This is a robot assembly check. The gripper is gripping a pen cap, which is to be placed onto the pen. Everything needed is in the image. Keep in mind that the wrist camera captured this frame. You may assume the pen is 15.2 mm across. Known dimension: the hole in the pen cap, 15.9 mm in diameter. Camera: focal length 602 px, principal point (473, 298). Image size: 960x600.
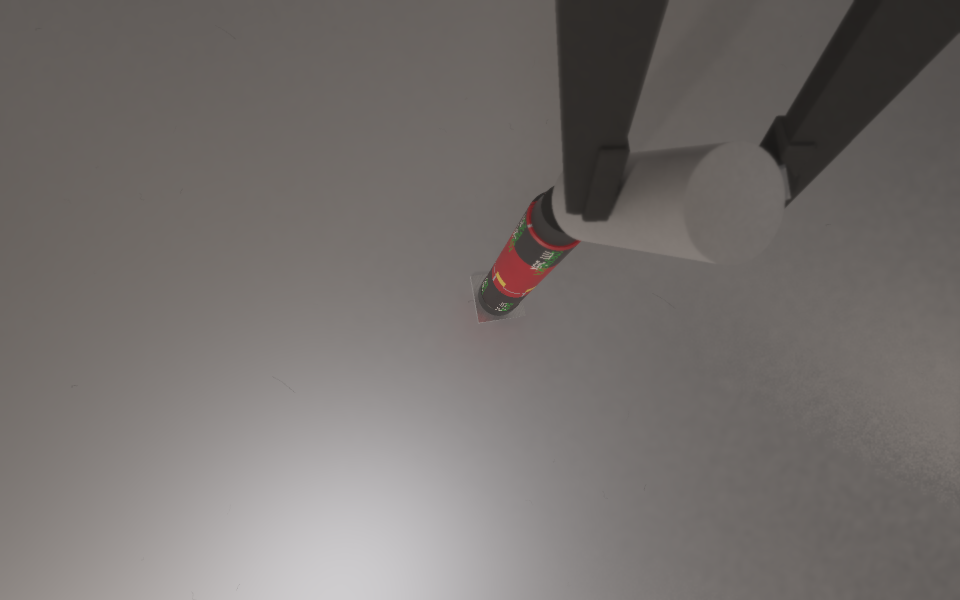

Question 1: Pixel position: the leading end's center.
(589, 199)
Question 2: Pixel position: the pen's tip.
(573, 200)
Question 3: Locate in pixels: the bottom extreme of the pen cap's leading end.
(583, 241)
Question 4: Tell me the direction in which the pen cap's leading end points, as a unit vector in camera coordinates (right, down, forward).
[-0.30, -0.17, 0.94]
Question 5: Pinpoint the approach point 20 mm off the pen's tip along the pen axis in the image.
(599, 166)
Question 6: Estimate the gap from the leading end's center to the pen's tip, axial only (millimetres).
13.2 mm
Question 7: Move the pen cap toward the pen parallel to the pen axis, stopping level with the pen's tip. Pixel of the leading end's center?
(572, 219)
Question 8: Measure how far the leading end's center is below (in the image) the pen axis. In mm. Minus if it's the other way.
+5.0
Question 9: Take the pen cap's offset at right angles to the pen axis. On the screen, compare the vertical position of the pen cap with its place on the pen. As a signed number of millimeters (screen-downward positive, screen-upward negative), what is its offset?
+5.0 mm
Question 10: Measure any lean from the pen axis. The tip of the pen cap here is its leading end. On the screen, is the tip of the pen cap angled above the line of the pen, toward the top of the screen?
Yes
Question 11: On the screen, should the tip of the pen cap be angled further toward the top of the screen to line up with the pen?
No
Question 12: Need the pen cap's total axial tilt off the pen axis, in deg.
24°
